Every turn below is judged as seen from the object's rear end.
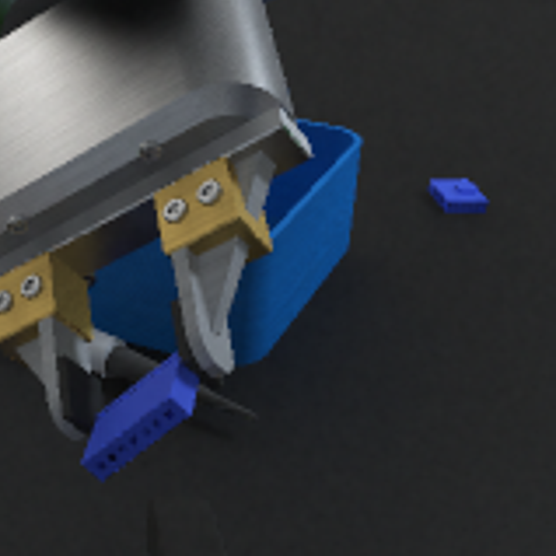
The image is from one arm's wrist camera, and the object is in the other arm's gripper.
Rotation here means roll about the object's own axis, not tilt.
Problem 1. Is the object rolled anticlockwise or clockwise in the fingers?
clockwise

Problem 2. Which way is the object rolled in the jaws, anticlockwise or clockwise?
clockwise
